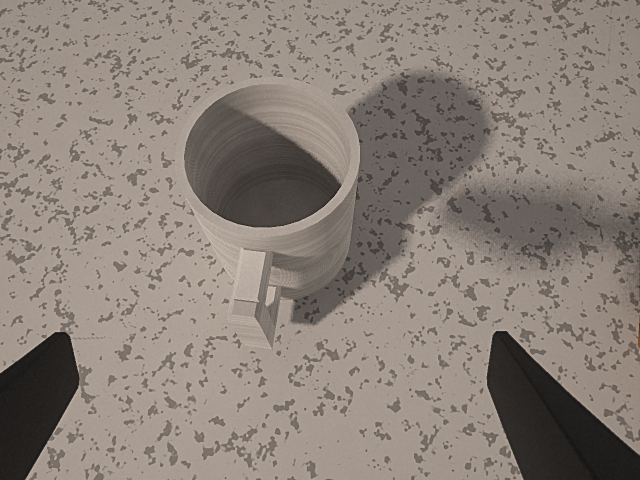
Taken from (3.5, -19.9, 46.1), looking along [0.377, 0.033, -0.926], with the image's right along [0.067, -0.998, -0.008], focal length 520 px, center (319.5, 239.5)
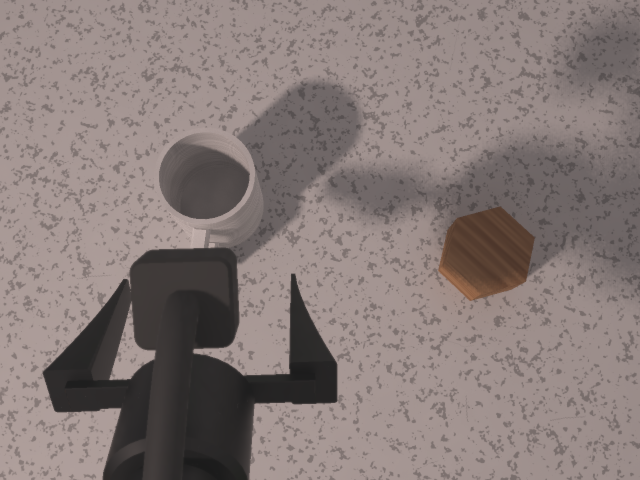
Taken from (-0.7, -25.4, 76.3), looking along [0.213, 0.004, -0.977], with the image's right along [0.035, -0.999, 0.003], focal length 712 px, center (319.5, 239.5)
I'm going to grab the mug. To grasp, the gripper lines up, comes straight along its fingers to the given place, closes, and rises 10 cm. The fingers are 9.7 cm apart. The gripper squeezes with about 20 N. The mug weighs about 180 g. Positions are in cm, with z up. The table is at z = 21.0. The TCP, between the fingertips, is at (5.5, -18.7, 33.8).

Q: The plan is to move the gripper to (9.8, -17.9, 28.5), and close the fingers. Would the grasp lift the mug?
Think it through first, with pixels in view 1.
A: Open fingertips: (146, 261) and (414, 260)
Their height above the table: 7.5 cm
Way in: clear.
The fingers overlap it by 0.2 cm from their tips.
They meet a corner or a slope.
That's too steep for friction to hold.
Answer: No.

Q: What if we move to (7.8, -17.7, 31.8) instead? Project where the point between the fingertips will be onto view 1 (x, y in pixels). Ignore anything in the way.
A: (259, 285)

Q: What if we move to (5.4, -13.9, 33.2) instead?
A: (89, 353)
